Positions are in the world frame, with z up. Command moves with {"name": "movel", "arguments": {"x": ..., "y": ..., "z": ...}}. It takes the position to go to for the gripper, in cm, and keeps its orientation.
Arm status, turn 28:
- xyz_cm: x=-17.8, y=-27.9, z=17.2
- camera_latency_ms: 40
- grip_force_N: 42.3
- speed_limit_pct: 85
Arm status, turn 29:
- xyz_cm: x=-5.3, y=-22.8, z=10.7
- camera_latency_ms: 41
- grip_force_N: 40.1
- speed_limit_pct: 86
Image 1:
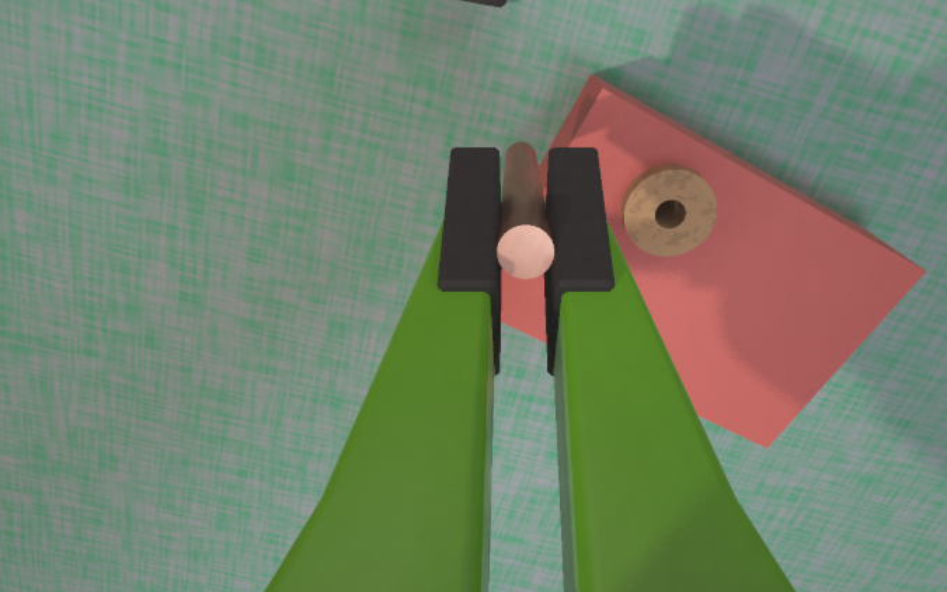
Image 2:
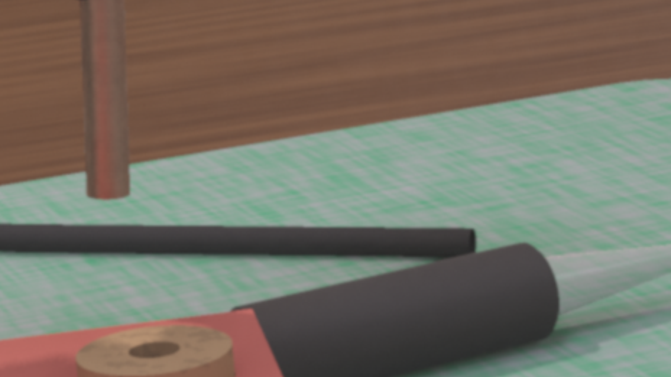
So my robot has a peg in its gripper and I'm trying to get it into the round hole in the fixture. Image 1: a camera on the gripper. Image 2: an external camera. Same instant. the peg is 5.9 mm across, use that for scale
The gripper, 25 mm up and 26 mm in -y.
{"name": "movel", "arguments": {"x": -5.3, "y": -25.4, "z": 13.2}}
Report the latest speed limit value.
86%
